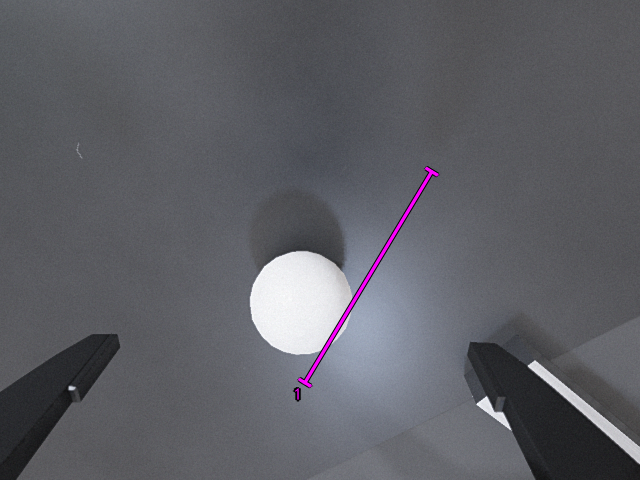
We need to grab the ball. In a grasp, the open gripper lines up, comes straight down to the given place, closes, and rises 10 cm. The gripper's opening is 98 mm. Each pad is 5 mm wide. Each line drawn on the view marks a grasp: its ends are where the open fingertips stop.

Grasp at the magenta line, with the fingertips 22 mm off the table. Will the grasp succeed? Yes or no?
No
